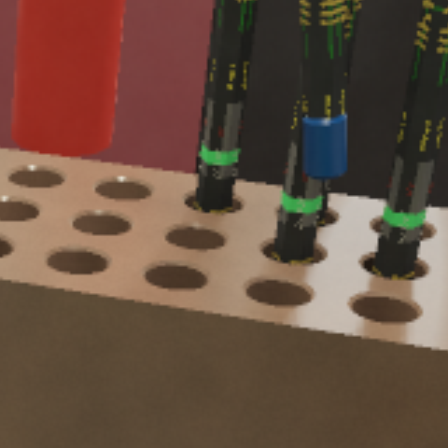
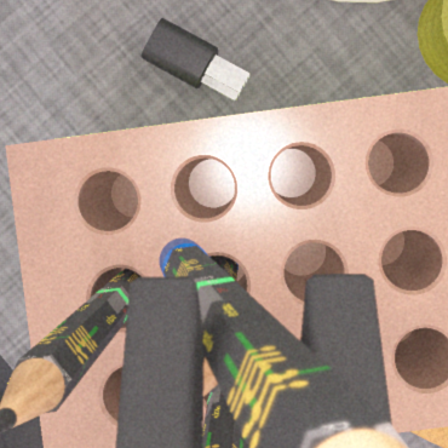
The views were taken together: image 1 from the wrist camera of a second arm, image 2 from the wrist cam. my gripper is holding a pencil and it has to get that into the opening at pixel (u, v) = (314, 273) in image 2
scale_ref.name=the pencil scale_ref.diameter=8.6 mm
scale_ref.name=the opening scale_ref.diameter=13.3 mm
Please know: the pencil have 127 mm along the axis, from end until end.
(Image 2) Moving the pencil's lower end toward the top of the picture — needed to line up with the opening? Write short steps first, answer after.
Leading end at [181, 259], opening at [314, 273]
Gap along the axis ≈ 21.3 mm
Pushed straight in, it lands at [189, 247]
Its miss has a component of 25.4 px toward the top of the picture
Scale that way ≈ 4.59 px/mm
Offset = 25.4 / 4.59 = 5.5 mm
So: No

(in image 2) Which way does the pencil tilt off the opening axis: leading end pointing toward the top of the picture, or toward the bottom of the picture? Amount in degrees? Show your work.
Leading end at [181, 259]
50 mm back along its center line: [215, 305]
If it were straight, that would be at [147, 308]
The difference has a component of 2.9 px toward the top of the picture
At about 7.84 px/mm, that's 2.9 / 7.84 = 0.4 mm
Its tail end leans asin(0.4 / 50) = 0° that way
So: 0°

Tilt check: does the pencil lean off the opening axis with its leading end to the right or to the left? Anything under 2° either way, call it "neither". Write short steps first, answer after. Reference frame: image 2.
Leading end at [181, 259]
50 mm back along its center line: [215, 305]
If it were straight, that would be at [147, 308]
The difference has a component of 67.3 px to the right
At about 7.8 px/mm, that's 67.3 / 7.8 = 8.6 mm
Its tail end leans asin(8.6 / 50) = 10° that way, so its leading end points to the left
So: Left

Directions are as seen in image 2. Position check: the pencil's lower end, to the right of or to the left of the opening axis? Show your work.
Leading end at [181, 259], opening at [314, 273]
Gap along the axis ≈ 21.3 mm
Pushed straight in, it lands at [189, 247]
Its miss has a component of 124.8 px to the left
Scale that way ≈ 4.58 px/mm
Offset = 124.8 / 4.58 = 27.2 mm
So: Left

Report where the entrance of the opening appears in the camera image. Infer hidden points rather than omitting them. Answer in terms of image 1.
[196, 236]

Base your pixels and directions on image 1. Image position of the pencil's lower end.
[326, 174]

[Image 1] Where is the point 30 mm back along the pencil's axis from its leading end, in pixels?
[323, 25]

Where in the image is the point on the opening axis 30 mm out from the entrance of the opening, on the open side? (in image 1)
[211, 103]

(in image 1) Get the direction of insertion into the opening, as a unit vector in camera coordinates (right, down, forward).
[-0.02, 0.83, 0.55]

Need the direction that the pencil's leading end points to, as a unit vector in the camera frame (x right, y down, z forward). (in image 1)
[0.14, 0.86, 0.49]

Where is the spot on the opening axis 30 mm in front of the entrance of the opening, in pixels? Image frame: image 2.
[328, 297]

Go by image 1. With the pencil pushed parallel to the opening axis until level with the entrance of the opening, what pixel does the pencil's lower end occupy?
[310, 270]

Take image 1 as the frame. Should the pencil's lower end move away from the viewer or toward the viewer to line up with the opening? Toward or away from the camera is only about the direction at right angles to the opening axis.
Away

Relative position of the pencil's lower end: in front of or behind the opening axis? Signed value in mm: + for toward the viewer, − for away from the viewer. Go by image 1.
11.8
